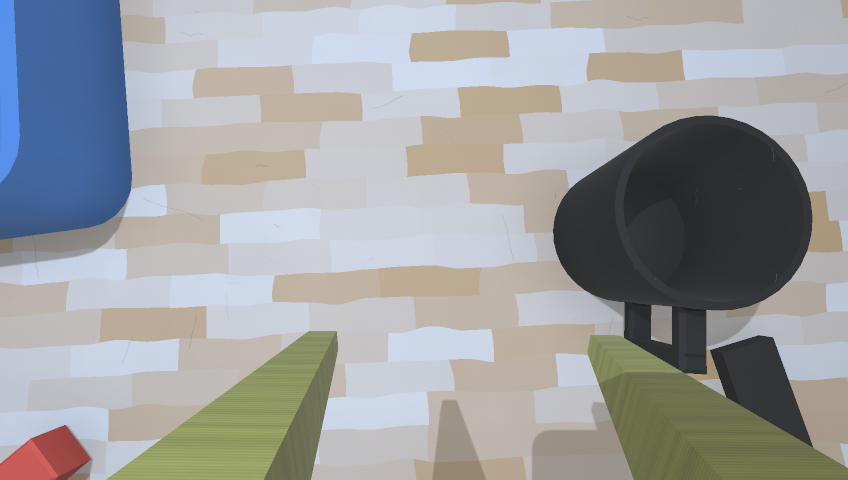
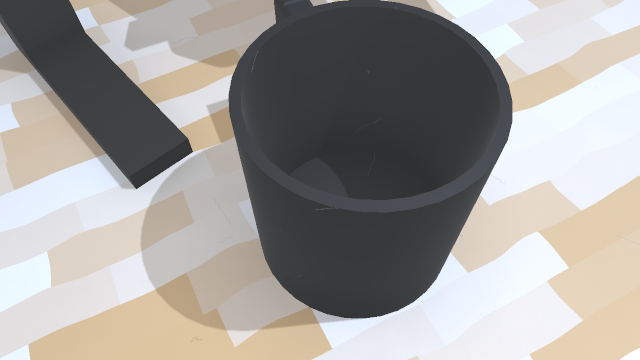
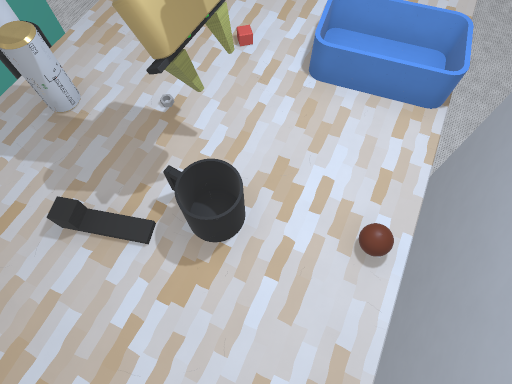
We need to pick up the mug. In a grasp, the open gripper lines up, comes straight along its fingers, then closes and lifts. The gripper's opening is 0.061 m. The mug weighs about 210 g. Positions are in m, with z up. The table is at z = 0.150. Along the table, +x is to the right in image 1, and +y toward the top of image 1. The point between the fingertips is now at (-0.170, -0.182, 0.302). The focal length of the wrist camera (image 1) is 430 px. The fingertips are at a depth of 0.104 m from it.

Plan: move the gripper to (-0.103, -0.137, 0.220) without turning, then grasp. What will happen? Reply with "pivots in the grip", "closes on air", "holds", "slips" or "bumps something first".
holds

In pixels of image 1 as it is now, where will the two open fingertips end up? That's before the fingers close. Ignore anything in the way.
(529, 211) and (667, 213)

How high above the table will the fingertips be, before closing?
0.070 m
